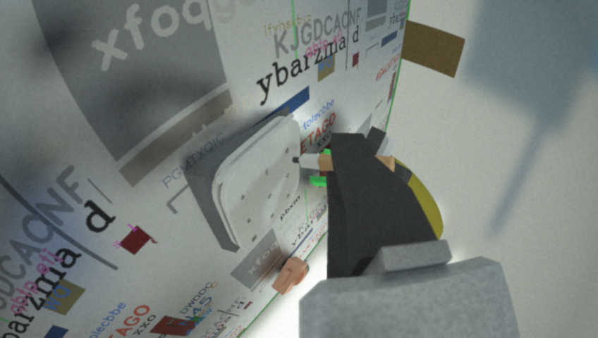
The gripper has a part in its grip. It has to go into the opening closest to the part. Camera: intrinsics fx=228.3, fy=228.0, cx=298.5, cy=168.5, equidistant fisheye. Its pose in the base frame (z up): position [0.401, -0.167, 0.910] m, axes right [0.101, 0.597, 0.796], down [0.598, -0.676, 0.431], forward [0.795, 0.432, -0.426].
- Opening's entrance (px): (287, 150)
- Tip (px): (294, 159)
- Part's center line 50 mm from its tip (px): (363, 165)
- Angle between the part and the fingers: 63 degrees
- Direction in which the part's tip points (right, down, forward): [-0.82, -0.09, 0.57]
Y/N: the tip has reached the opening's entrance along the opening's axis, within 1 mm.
No
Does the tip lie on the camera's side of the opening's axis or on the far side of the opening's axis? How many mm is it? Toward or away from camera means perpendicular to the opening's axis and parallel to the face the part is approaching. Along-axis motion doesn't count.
Camera's side, 5.6 mm
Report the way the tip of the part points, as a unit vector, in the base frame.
[0.32, -0.19, -0.93]
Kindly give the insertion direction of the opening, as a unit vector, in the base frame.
[-0.03, -0.13, -0.99]
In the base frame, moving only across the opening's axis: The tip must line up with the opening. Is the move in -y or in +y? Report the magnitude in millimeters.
+y, 6.6 mm
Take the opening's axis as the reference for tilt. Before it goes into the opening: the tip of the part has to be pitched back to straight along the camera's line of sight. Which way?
Toward the lens
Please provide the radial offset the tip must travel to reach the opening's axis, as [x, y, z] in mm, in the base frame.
[2.3, 6.6, -0.9]
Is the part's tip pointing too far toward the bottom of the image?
Yes
